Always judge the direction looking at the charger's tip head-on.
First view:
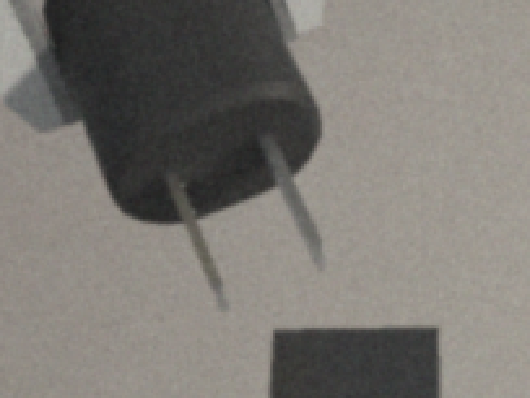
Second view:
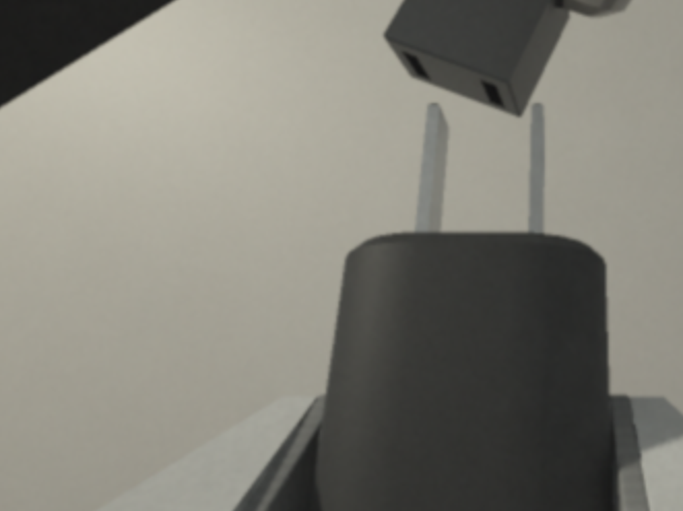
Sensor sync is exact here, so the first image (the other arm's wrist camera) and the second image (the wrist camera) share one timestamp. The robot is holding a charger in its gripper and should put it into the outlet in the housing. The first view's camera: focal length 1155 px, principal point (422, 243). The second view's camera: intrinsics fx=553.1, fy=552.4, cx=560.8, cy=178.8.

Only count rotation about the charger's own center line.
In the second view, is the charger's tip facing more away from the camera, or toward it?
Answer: Away
